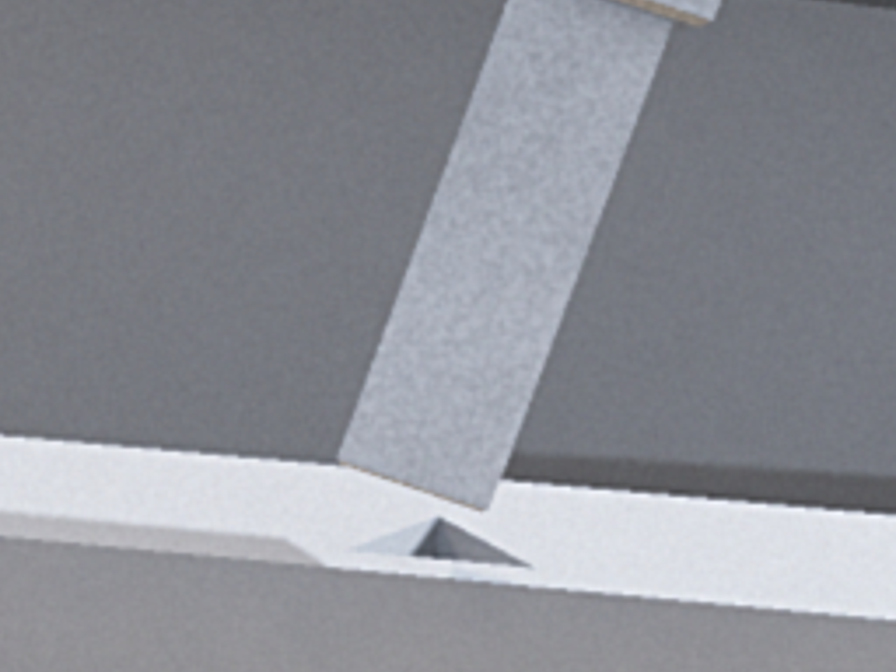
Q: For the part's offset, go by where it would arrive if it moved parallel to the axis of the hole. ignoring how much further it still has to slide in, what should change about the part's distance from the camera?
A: make it farther
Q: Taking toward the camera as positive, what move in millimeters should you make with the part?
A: -10.9 mm
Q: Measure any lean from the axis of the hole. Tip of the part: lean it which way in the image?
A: Right
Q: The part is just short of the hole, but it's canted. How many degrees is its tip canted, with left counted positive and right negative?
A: +13°
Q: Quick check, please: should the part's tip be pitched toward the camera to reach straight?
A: No
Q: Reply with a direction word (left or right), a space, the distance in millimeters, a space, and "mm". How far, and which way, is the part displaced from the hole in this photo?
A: left 4.2 mm
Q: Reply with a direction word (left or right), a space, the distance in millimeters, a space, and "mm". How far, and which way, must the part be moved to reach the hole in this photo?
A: right 4.2 mm
